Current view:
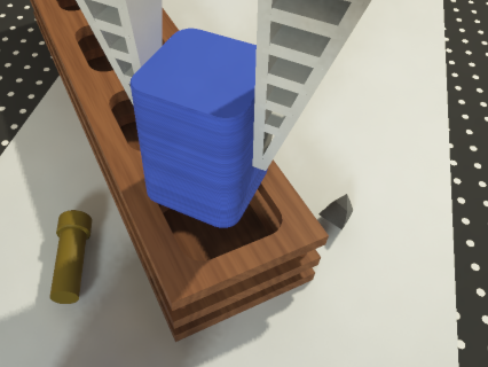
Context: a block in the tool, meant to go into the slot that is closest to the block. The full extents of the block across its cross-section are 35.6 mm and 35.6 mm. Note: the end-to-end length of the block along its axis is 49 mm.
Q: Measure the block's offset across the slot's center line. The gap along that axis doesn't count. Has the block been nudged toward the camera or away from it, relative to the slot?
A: Away from it
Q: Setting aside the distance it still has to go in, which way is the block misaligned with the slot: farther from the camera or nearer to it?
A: Farther
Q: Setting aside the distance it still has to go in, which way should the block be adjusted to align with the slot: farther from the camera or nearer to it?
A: Nearer
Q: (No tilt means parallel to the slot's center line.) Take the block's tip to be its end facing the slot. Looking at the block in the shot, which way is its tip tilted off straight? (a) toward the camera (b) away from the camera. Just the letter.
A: a
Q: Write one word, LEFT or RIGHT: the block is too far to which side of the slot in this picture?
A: LEFT
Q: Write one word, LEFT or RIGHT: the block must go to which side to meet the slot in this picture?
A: RIGHT
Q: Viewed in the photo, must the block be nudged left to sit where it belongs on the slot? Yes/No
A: No
